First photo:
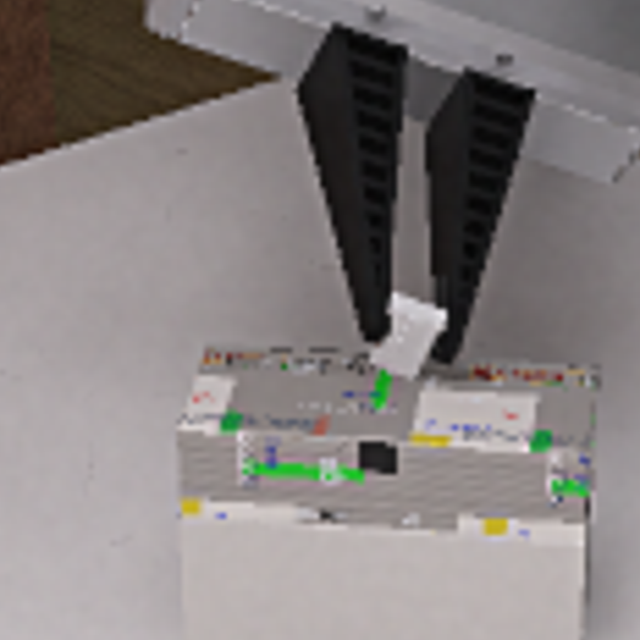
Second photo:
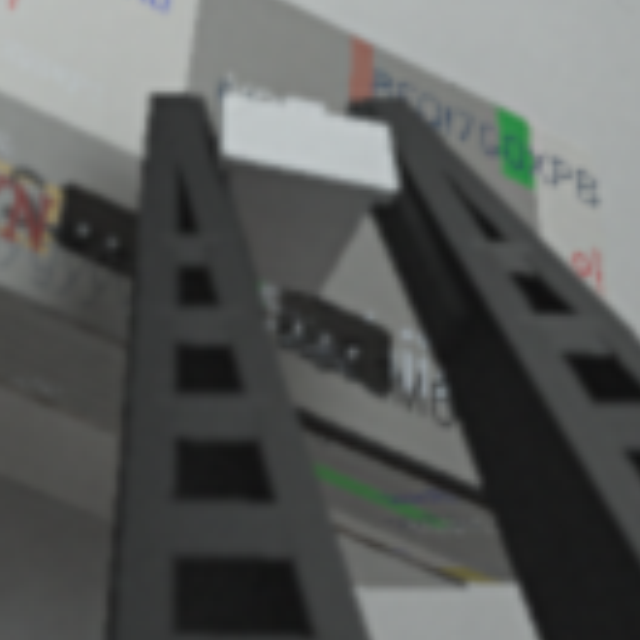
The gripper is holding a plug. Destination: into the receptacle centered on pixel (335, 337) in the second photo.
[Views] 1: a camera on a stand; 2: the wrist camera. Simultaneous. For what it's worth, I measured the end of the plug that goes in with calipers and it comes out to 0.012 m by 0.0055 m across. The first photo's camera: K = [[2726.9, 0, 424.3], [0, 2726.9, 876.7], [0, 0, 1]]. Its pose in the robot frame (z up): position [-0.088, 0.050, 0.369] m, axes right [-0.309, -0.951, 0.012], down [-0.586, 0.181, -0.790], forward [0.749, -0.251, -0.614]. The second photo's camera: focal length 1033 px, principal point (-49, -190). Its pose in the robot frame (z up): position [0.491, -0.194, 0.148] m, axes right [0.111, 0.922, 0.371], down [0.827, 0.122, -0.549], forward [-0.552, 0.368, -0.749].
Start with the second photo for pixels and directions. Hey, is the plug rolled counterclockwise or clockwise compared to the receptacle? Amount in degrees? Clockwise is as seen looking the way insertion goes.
counterclockwise, 2.4°
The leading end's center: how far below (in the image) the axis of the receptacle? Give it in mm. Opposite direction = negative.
-8
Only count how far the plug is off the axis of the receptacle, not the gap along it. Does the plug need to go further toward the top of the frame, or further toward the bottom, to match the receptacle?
Further toward the bottom
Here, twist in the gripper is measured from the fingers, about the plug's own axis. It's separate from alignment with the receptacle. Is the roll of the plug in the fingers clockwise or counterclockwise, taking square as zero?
clockwise
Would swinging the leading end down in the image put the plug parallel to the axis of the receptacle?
no
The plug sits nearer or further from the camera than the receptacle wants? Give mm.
Nearer, 8 mm.
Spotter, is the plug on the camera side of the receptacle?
Yes
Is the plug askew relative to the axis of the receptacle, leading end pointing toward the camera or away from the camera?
away
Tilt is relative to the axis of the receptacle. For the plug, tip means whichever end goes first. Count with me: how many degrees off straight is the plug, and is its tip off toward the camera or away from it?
12.4 degrees, away from the camera.
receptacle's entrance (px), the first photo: (347, 367)
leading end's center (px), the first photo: (392, 365)
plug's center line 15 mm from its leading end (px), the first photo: (414, 318)
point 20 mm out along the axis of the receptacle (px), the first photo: (347, 291)
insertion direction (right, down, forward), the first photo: [-0.01, 0.79, 0.61]
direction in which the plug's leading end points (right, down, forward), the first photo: [-0.35, 0.59, 0.72]
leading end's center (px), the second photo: (252, 254)
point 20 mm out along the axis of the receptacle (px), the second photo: (499, 295)
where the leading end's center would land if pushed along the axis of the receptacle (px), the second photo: (235, 261)
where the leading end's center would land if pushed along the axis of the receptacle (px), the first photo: (392, 375)
